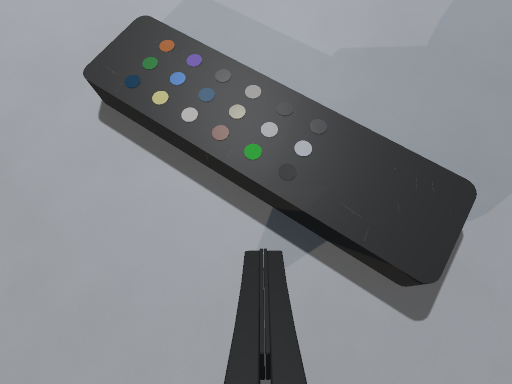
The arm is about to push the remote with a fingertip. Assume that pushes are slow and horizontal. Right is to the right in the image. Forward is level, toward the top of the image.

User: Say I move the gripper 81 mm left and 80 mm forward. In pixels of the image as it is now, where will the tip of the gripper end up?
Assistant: [95, 95]

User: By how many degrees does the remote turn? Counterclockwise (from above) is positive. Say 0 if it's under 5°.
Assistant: 0

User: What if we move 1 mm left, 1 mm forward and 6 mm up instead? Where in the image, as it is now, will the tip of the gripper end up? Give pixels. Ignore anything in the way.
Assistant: [260, 256]

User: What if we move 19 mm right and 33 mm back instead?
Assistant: [317, 354]

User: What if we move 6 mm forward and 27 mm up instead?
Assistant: [263, 230]

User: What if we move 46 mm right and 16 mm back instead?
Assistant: [388, 304]
